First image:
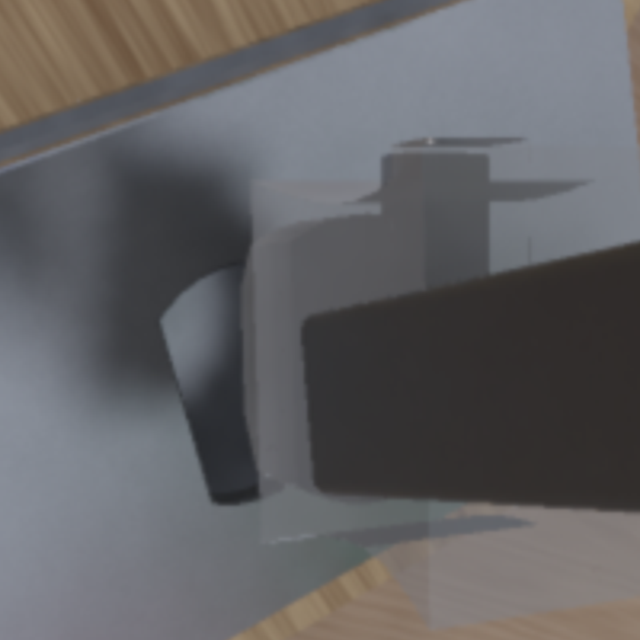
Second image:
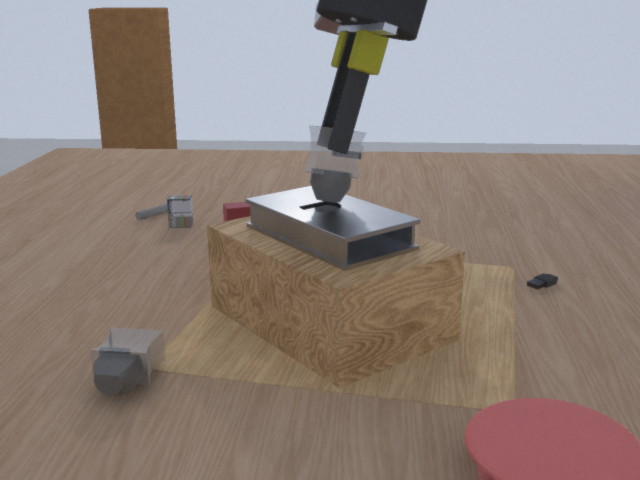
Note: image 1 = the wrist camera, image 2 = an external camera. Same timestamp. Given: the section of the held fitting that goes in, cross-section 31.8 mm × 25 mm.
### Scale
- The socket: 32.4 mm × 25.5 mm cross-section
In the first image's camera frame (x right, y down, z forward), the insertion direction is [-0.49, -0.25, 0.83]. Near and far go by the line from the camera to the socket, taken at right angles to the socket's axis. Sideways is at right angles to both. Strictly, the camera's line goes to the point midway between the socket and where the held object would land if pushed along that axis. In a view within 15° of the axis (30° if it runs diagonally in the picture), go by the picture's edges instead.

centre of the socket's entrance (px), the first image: (249, 385)
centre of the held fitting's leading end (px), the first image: (282, 349)
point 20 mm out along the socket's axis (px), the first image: (335, 428)
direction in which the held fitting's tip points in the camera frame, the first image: [-0.37, -0.08, 0.92]
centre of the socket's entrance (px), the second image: (320, 206)
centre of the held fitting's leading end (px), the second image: (328, 200)
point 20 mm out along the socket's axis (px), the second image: (320, 181)
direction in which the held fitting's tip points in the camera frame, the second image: [-0.13, 0.98, 0.14]
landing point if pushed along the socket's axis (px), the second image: (328, 206)
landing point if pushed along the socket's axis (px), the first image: (265, 341)
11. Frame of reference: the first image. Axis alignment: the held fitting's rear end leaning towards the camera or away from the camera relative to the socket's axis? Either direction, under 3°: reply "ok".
towards
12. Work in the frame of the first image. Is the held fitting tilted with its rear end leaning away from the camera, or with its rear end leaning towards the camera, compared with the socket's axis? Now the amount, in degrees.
12° towards
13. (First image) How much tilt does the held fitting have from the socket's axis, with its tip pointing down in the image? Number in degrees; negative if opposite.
6
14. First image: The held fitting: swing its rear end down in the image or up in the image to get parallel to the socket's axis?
down
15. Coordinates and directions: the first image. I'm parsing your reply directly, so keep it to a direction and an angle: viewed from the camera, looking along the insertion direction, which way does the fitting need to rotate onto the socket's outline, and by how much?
counterclockwise 19°
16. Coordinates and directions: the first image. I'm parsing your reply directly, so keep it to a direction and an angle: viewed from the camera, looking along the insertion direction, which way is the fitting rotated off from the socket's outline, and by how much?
clockwise 19°
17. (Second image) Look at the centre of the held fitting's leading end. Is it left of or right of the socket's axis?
right
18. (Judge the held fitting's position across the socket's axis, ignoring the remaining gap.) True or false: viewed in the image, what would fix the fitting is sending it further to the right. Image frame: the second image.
False
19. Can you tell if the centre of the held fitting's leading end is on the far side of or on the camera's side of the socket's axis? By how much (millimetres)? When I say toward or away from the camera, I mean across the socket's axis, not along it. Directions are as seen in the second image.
0.1 mm to the camera's side
